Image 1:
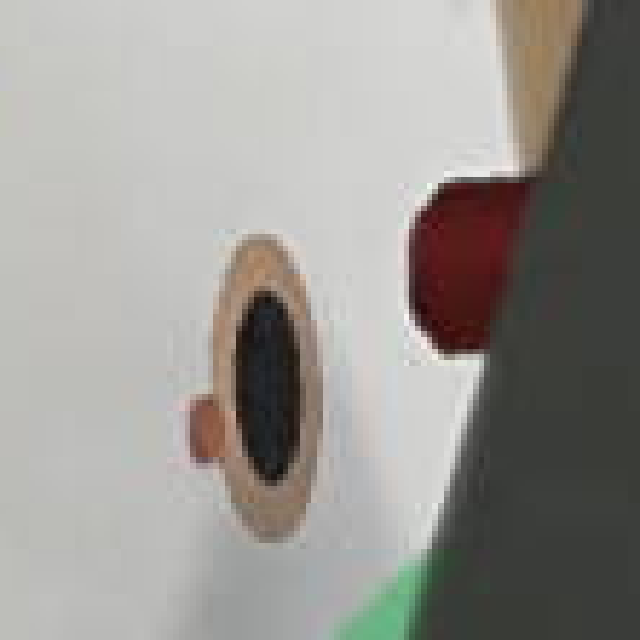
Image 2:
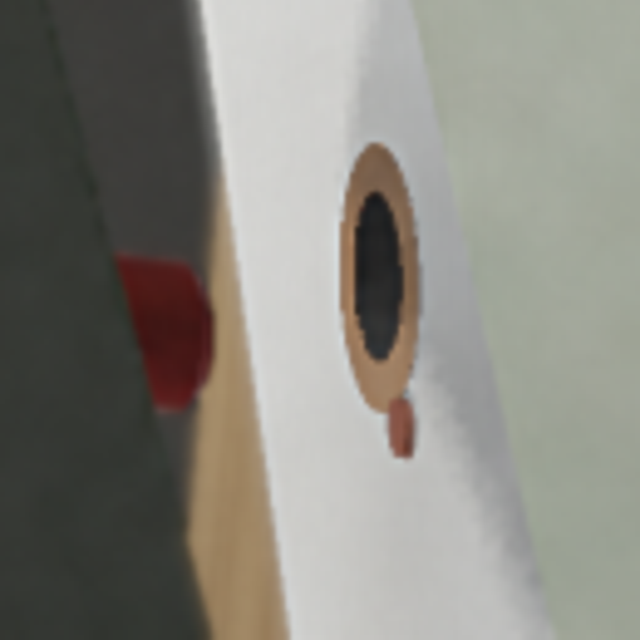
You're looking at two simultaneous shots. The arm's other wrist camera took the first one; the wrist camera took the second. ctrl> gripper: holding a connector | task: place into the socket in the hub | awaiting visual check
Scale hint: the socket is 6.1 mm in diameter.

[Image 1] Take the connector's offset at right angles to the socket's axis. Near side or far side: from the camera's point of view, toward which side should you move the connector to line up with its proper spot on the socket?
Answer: Far side
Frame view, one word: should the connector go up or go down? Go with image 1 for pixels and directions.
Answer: down
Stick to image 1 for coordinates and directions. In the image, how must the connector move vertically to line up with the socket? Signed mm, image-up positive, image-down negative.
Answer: -3 mm
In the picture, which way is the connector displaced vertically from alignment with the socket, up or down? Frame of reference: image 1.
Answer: Up
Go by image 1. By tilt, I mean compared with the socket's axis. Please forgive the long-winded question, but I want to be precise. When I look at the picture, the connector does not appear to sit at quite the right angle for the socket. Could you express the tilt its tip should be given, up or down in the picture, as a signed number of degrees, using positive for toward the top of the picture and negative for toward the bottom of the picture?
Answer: -5°
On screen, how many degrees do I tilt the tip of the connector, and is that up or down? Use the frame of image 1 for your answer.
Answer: 5°, down
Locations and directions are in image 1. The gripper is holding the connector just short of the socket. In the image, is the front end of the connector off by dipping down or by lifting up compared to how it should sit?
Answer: up
